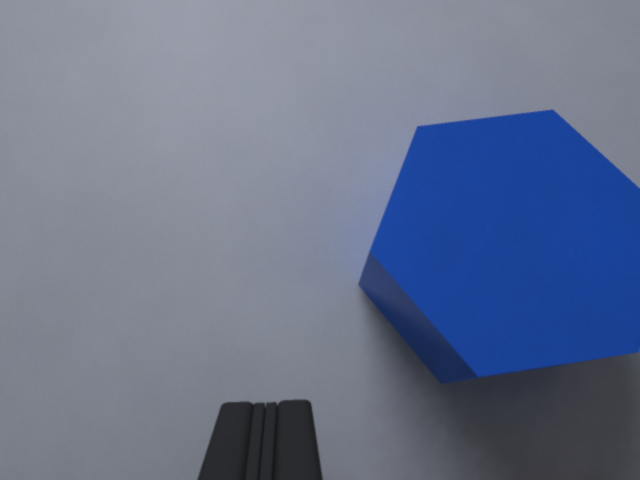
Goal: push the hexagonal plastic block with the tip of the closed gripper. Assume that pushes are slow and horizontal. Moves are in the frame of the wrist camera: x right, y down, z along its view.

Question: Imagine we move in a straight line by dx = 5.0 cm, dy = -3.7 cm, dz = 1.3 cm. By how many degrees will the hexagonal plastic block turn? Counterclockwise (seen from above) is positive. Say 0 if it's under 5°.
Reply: 0

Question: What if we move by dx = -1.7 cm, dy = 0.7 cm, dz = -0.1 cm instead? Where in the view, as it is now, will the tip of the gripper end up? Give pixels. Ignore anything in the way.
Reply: (187, 475)
